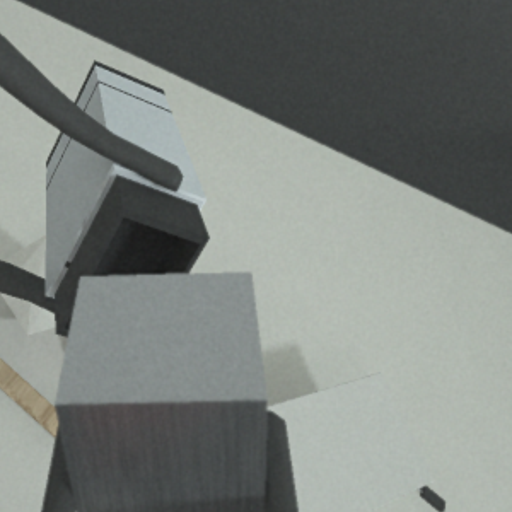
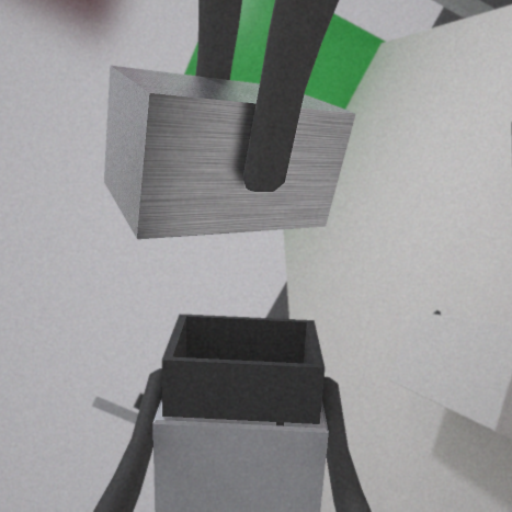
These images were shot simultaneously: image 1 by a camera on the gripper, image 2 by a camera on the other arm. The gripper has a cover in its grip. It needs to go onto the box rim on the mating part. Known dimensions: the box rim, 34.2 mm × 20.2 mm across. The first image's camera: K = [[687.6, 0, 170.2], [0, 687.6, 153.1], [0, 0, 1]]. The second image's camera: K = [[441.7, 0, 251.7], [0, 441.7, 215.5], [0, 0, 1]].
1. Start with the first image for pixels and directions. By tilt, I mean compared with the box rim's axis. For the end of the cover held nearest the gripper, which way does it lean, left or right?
left

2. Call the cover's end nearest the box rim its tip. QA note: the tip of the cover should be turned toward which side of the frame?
Left

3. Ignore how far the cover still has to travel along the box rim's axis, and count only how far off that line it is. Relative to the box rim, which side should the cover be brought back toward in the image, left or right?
Left

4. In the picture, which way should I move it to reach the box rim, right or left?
left

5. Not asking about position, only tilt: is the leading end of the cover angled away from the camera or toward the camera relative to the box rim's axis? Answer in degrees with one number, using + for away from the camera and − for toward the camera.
-2.6

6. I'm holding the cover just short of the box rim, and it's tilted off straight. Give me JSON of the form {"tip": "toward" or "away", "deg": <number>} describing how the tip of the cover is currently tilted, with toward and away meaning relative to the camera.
{"tip": "toward", "deg": 2.6}

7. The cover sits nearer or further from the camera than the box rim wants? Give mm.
Nearer, 6.0 mm.

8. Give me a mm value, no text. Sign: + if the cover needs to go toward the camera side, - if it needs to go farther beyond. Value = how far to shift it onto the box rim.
-6.0

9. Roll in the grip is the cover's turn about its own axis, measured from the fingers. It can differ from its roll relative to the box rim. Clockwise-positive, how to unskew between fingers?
+3.0°

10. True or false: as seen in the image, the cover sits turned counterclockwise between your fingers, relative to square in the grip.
True

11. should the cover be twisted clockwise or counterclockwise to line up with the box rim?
clockwise
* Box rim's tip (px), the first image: (131, 286)
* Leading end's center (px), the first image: (172, 365)
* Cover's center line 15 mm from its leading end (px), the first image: (171, 442)
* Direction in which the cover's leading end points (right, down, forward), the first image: [0.02, -0.50, 0.86]
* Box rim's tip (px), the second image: (245, 338)
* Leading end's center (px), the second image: (214, 205)
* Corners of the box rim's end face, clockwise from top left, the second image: (179, 313), (314, 320), (325, 367), (161, 359)
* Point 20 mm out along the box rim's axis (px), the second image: (248, 256)
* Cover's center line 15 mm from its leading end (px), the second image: (225, 136)
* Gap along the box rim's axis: 31.1 mm
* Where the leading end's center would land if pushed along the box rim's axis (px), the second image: (212, 335)
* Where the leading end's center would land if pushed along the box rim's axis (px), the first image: (149, 259)
